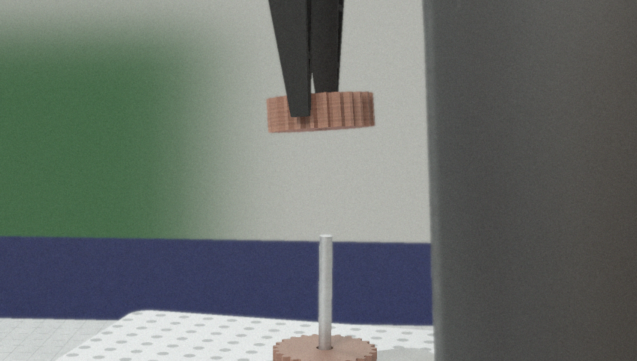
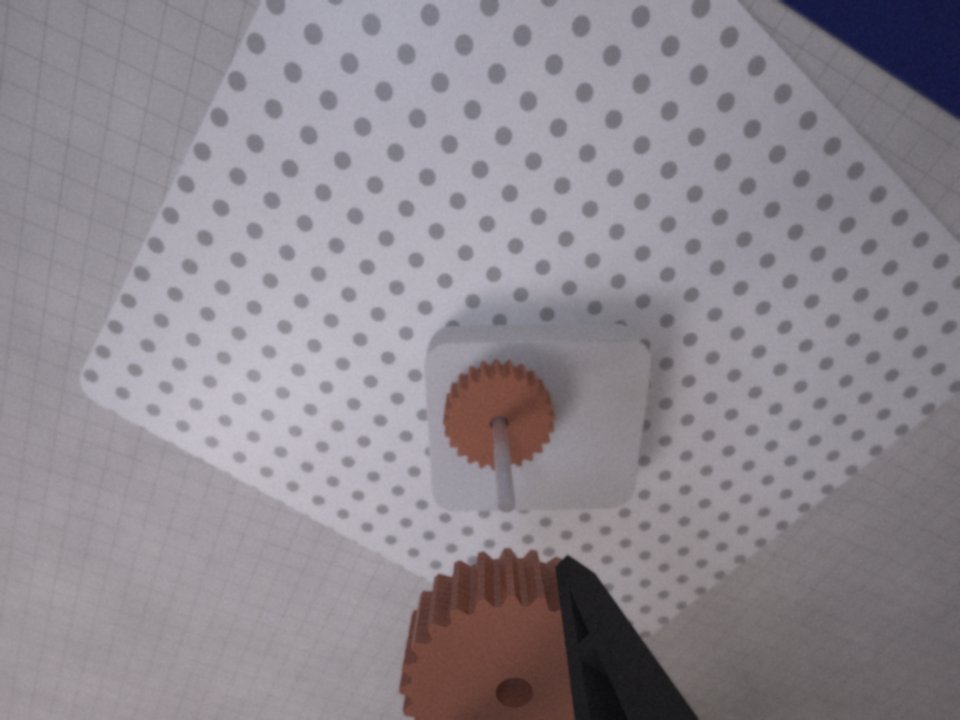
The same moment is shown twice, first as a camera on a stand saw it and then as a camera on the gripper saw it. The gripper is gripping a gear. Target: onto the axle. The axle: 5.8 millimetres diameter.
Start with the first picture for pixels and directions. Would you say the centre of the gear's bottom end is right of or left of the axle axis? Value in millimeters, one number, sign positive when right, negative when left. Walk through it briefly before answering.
Leading end at (321, 129), axle at (326, 235)
Gap along the axis ≈ 46.9 mm
Pushed straight on, it lands at (320, 235)
Its miss has a component of 5.5 px left
Scale that way ≈ 2.27 px/mm
Offset = 5.5 / 2.27 = 2.4 mm
Answer: -2.4

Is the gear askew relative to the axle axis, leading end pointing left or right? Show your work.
Leading end at (321, 129)
10 mm back along its center line: (320, 106)
If it were straight, that would be at (321, 106)
The difference has a component of 1.7 px left
At about 2.3 px/mm, that's 1.7 / 2.3 = 0.7 mm
Its rear end leans asin(0.7 / 10) = 4° that way, so its leading end points right
Answer: right

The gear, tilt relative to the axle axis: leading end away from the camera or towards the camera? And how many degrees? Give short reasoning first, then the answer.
If it were straight, the gear would be seen about 85° from end-on
It's seen about 92° from end-on
Its rear end leans 92 - 85 = 7° away from the camera, so its leading end points towards the camera
Answer: towards, 7 degrees
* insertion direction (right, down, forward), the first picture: [-0.01, 0.99, 0.14]
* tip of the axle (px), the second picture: (506, 505)
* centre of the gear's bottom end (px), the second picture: (510, 635)
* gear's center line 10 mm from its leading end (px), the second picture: (513, 673)
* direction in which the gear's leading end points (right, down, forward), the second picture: [0.00, -0.26, 0.97]
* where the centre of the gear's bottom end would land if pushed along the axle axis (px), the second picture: (500, 501)

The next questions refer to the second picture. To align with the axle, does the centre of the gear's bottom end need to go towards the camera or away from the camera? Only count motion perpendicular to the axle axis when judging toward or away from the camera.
away

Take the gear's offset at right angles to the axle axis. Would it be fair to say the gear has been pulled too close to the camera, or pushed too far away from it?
pulled

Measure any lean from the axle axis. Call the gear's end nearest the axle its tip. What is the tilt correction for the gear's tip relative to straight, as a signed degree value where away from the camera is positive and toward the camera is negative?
-8°

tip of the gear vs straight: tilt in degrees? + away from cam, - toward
+8°
